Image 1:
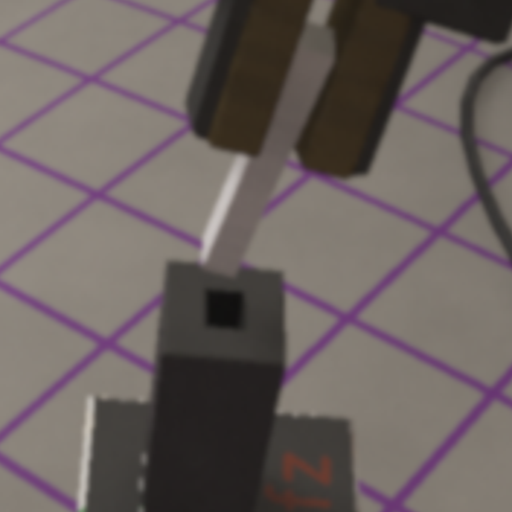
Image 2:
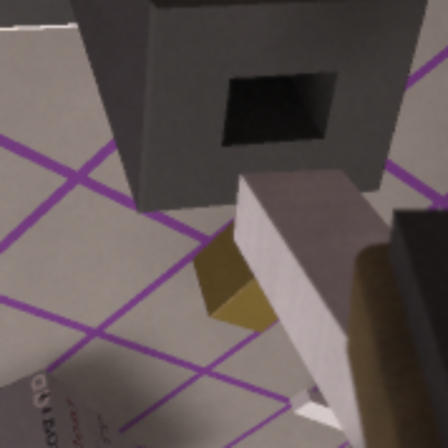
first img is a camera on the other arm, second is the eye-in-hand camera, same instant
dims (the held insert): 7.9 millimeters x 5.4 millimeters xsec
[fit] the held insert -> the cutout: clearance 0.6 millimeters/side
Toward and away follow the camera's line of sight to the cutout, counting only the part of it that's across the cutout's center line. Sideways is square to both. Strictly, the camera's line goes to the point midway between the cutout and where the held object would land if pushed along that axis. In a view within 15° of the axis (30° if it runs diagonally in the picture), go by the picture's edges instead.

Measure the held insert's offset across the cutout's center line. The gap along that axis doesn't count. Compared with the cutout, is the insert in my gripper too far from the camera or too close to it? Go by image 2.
It's too far from the camera.
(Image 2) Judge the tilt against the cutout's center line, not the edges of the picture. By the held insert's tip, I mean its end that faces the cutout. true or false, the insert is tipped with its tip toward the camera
false
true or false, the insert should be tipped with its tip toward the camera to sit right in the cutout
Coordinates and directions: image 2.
true
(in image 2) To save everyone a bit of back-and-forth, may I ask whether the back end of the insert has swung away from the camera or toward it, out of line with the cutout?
Toward
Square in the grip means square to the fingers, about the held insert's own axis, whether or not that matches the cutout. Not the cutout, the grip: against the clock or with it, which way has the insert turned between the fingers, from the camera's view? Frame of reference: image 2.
with
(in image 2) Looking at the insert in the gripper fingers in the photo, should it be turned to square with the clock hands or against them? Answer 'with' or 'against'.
against
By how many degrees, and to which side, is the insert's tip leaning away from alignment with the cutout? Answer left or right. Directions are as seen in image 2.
5 degrees, left
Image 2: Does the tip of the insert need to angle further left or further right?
Further right
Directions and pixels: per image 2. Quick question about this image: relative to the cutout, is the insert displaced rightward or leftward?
It's displaced leftward.
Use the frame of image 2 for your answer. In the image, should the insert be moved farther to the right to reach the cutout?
Yes
